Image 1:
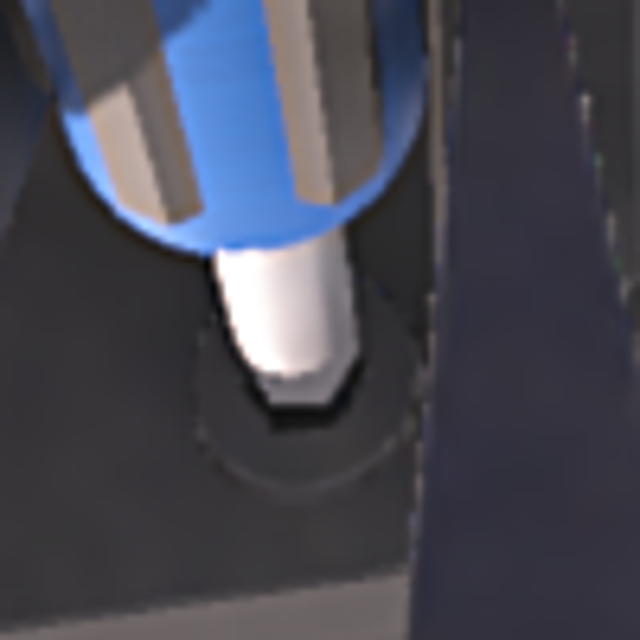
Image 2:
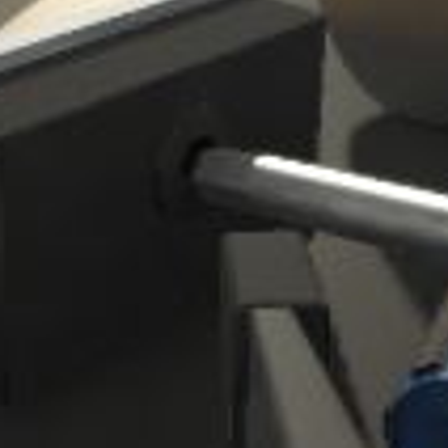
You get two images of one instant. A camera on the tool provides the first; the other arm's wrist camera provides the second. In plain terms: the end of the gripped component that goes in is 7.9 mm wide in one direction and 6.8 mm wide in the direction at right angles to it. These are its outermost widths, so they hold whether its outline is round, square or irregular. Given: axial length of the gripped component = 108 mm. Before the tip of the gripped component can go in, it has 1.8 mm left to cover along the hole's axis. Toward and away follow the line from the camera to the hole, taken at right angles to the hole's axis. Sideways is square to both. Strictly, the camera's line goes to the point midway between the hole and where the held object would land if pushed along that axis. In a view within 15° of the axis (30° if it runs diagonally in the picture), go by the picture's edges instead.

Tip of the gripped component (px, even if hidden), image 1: (301, 352)
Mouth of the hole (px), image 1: (304, 372)
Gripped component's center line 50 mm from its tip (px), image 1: (254, 114)
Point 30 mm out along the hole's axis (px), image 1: (273, 171)
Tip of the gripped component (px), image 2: (209, 172)
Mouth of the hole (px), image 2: (199, 164)
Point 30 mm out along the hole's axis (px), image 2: (376, 242)
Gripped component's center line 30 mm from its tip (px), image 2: (388, 216)
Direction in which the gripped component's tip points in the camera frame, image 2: [-0.69, -0.09, 0.71]
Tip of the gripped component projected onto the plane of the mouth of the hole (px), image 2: (199, 168)
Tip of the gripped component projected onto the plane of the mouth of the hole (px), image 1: (303, 363)

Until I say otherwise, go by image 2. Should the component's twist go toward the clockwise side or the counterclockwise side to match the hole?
counterclockwise

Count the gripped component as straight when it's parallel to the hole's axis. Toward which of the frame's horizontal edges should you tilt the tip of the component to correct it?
Toward the top edge

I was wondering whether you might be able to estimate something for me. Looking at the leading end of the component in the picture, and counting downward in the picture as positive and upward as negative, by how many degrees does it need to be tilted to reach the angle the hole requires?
-7.6°

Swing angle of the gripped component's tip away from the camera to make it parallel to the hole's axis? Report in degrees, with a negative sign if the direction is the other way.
-5.2
